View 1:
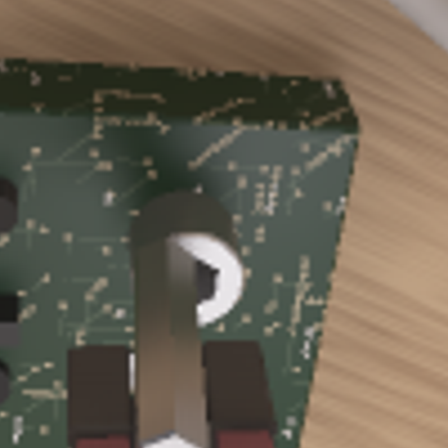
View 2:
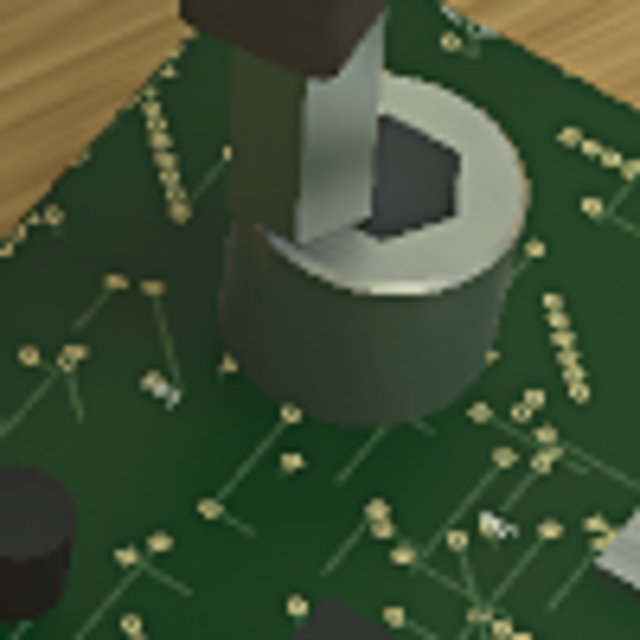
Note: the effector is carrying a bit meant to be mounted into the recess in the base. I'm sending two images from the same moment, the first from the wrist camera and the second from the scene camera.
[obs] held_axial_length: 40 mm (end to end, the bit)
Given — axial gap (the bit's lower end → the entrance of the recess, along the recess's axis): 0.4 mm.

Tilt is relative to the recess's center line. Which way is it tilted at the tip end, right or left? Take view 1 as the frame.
right
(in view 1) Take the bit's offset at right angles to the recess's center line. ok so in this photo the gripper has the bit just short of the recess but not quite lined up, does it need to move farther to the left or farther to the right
farther to the right
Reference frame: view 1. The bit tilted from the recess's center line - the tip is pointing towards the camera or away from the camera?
Away
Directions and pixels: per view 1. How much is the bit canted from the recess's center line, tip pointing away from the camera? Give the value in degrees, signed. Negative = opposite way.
4.6
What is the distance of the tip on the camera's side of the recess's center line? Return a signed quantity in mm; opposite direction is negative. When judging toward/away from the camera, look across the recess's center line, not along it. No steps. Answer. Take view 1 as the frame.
3
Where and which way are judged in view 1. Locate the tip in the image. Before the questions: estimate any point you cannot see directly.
(163, 264)
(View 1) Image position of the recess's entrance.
(188, 282)
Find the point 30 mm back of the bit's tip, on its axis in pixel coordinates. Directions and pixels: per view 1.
(169, 407)
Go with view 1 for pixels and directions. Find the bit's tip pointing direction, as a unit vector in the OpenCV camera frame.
[-0.02, -0.46, 0.89]
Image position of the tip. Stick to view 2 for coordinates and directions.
(300, 187)
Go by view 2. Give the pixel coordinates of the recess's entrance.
(385, 177)
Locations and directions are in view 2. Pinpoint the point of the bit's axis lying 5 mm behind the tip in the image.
(304, 117)
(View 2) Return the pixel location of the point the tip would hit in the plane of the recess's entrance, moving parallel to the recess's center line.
(298, 193)
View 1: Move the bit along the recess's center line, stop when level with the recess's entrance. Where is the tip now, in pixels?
(162, 262)
